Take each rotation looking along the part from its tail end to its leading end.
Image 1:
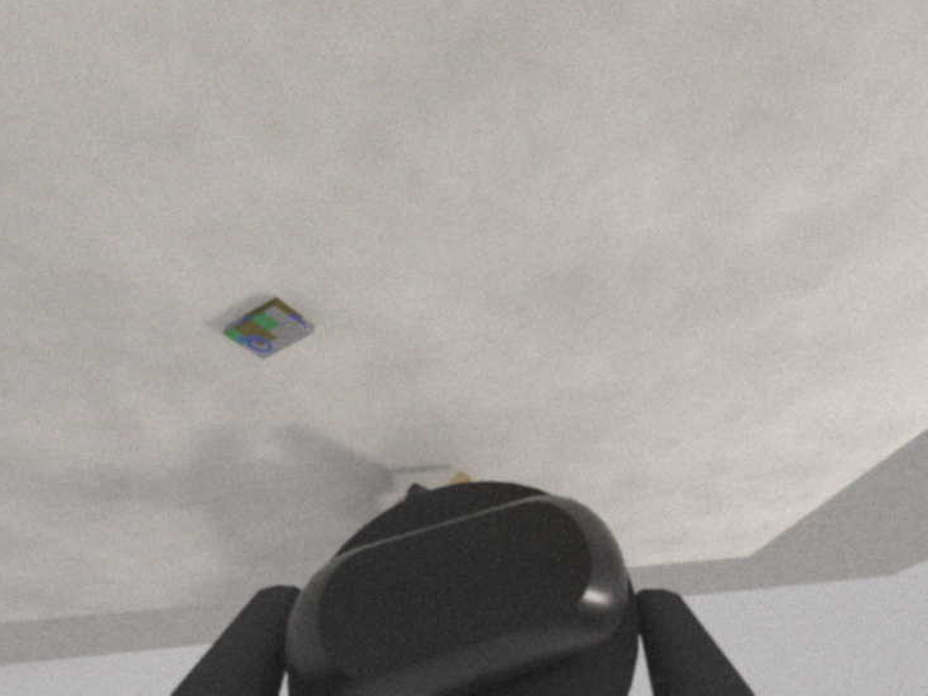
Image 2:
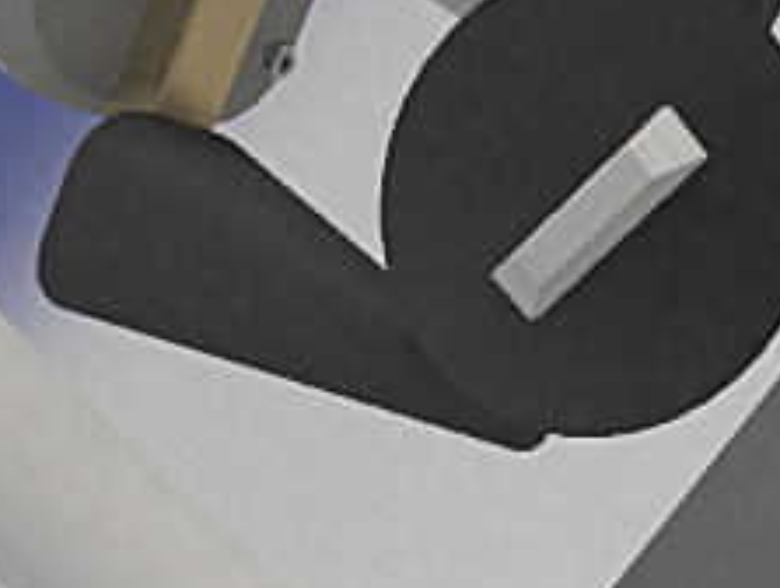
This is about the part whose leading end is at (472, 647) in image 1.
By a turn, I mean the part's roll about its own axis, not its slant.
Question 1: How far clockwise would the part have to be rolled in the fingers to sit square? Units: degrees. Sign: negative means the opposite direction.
16
